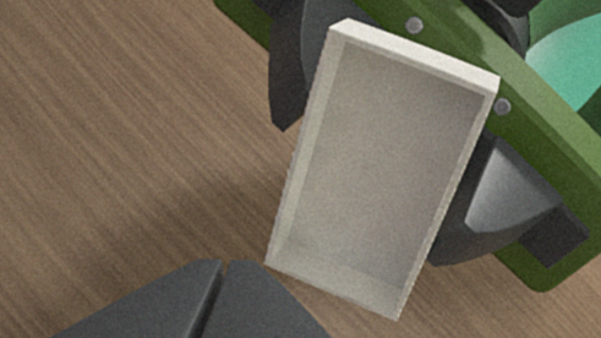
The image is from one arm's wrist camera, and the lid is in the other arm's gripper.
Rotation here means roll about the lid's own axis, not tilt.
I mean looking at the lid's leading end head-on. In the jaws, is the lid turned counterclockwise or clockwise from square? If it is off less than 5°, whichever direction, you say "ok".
Counterclockwise
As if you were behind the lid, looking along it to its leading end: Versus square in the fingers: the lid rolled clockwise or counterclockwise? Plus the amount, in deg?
Clockwise, 22°
